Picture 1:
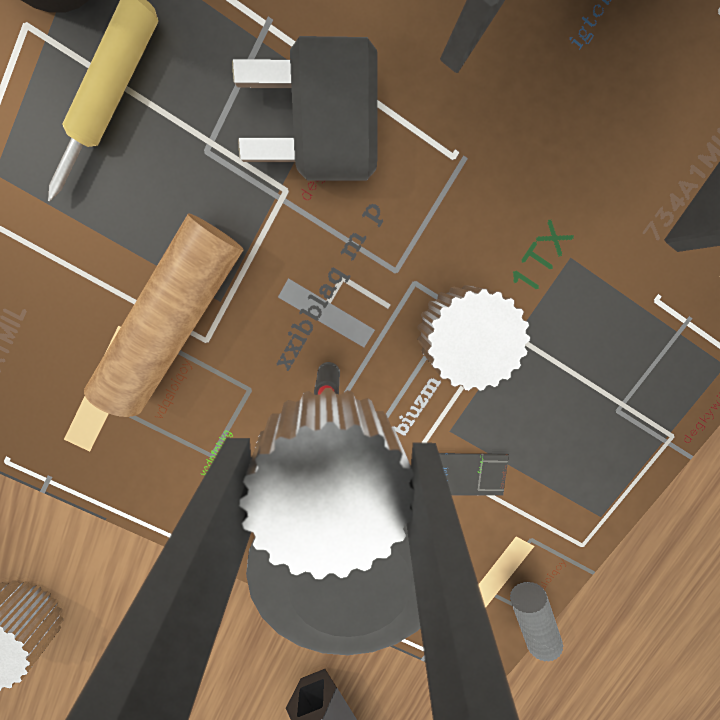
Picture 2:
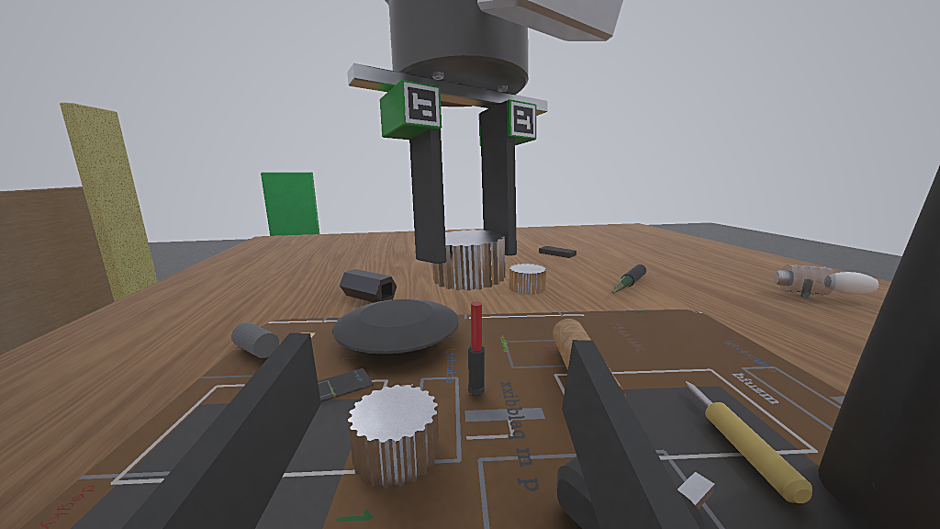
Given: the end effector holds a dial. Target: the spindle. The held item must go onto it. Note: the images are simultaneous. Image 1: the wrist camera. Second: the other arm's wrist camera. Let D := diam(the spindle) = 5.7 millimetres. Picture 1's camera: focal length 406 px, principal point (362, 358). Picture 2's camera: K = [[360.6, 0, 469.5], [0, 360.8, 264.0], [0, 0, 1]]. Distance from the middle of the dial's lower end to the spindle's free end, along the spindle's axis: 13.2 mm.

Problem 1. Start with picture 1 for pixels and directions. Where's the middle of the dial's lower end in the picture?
(328, 455)

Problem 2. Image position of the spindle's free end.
(323, 422)

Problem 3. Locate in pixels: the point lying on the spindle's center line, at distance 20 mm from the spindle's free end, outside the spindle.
(319, 456)

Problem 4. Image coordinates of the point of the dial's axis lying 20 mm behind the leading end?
(330, 502)

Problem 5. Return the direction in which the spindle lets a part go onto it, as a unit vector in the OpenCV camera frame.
[-0.05, -0.25, 0.97]

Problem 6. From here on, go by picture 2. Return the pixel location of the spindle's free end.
(476, 303)

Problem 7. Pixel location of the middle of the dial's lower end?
(469, 277)

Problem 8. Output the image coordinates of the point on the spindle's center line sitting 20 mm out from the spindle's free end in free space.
(476, 265)

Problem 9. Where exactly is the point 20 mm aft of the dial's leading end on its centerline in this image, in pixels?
(467, 238)

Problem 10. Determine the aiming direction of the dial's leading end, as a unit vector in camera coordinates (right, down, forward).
[0.05, 0.96, 0.29]

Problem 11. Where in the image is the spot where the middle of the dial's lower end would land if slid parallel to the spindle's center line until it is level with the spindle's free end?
(469, 302)

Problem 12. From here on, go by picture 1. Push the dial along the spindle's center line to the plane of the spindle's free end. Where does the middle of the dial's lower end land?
(330, 433)

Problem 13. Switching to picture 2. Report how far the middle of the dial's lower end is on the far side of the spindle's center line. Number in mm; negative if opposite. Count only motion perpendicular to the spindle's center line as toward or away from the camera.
1.8

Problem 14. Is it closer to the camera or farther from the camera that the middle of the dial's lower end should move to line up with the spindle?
closer

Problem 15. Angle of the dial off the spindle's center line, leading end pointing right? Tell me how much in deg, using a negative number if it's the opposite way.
2

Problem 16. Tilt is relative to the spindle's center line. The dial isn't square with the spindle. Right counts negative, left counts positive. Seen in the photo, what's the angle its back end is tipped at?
2°

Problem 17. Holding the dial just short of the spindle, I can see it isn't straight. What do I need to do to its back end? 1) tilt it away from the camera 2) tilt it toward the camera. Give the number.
1

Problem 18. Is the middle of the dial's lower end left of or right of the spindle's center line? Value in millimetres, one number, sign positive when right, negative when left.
-3.5

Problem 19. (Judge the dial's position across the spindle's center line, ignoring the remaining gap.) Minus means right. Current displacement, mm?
3.5 mm

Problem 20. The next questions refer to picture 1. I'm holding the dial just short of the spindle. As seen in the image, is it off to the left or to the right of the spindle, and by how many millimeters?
To the right, 2.2 mm

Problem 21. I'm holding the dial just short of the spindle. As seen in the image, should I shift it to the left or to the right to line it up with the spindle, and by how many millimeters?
To the left, 2.2 mm
